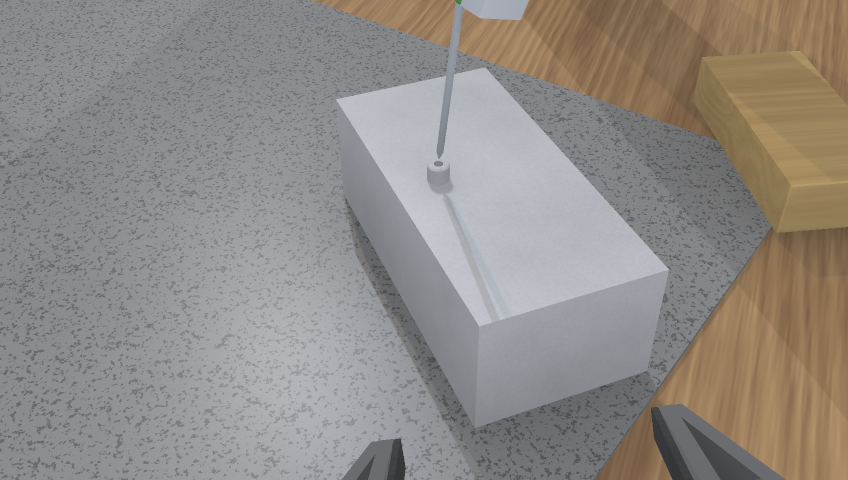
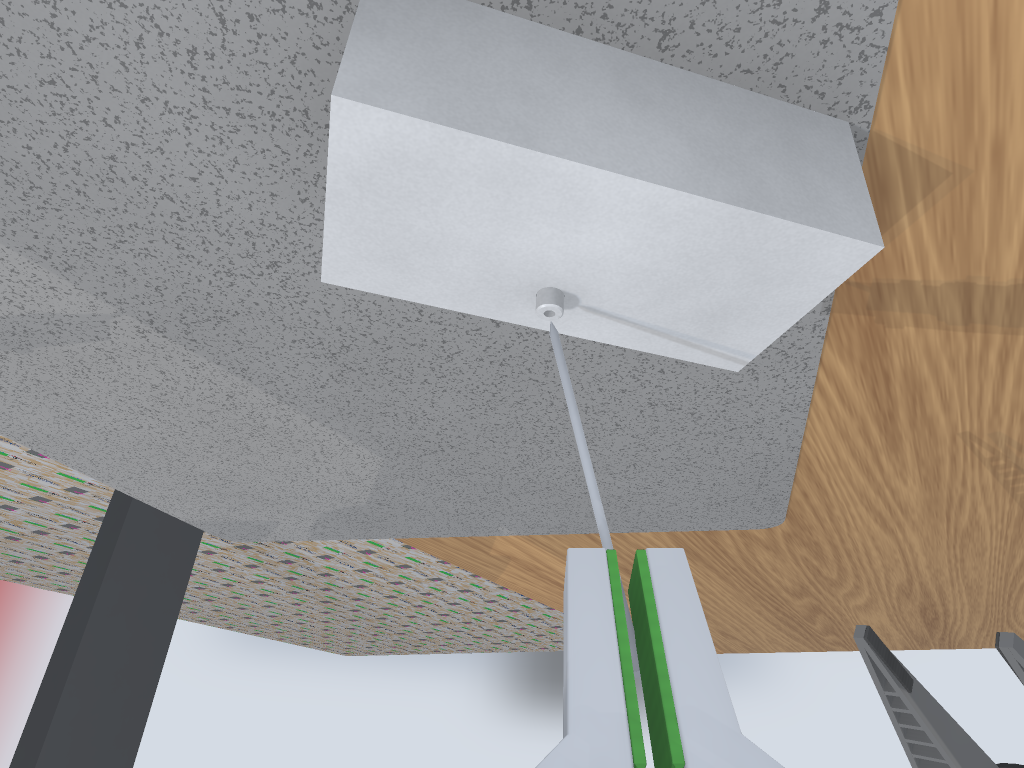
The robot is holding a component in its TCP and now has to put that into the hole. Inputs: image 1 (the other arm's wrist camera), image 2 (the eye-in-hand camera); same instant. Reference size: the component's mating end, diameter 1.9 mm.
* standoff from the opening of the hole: 2.0 mm
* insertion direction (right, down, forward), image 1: [0.01, 0.77, 0.64]
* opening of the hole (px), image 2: [549, 313]
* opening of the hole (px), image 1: [438, 163]
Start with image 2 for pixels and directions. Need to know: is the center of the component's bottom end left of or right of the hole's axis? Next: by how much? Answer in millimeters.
right, 0.4 mm
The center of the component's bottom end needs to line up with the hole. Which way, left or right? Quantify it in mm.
left, 0.4 mm
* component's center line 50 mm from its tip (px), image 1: [458, 14]
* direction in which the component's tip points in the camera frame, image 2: [-0.19, -0.89, 0.40]
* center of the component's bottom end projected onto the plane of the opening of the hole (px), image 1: [438, 164]
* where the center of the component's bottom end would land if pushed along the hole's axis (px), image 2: [551, 314]
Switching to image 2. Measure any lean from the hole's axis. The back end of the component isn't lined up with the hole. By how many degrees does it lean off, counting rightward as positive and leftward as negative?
+14°
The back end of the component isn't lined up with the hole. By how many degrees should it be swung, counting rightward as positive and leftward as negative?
-14°
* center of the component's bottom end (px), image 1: [438, 158]
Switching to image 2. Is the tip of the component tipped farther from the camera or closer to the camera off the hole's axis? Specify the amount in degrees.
closer, 6 degrees
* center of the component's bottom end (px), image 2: [551, 321]
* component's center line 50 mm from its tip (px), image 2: [608, 551]
